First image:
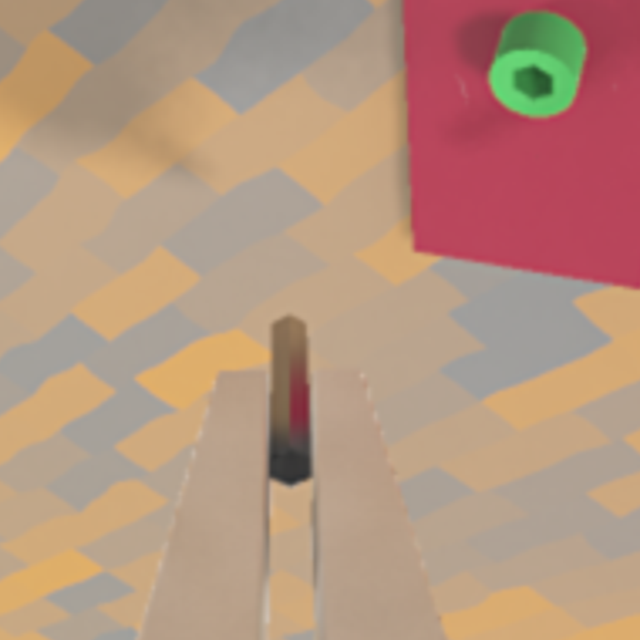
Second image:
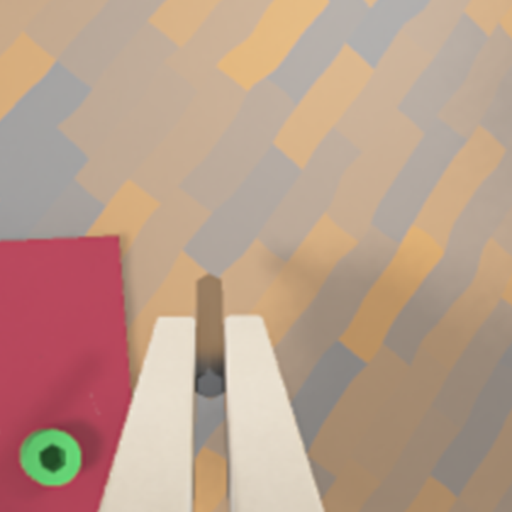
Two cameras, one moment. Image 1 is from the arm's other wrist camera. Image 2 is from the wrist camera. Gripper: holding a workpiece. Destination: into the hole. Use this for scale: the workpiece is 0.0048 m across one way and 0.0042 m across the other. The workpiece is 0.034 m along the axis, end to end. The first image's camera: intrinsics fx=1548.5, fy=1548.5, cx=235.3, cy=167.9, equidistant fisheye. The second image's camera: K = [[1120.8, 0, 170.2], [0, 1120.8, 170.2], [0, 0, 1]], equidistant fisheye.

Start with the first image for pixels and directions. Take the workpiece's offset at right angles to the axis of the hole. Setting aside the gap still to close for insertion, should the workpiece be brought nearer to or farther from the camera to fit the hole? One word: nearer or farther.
nearer
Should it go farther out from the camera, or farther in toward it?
Farther in toward the camera, 32.5 mm.
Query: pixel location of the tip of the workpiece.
[289, 331]
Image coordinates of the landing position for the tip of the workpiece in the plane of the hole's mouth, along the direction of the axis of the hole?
[334, 217]
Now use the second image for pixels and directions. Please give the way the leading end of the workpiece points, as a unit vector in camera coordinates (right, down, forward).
[0.03, -0.31, 0.95]
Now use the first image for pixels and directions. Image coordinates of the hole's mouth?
[532, 83]
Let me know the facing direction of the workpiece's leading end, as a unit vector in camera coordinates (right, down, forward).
[0.03, -0.31, 0.95]
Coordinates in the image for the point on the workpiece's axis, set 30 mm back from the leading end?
[290, 452]
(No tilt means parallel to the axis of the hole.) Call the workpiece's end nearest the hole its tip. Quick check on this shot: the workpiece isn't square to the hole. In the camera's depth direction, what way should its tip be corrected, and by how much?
Toward the camera, 31°
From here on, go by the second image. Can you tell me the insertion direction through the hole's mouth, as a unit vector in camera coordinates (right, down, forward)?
[-0.27, 0.18, 0.95]
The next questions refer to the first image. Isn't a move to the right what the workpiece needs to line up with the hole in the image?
Yes
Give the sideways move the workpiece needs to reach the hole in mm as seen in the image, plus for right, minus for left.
+16.9 mm
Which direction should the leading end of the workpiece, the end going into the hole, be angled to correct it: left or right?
right
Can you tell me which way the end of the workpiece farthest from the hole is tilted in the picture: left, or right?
Right
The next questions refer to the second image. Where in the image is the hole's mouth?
[53, 458]
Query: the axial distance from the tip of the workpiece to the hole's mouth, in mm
19.1 mm
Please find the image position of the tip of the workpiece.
[209, 286]
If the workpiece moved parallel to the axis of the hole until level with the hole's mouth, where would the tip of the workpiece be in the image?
[176, 294]
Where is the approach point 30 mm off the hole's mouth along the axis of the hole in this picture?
[88, 473]
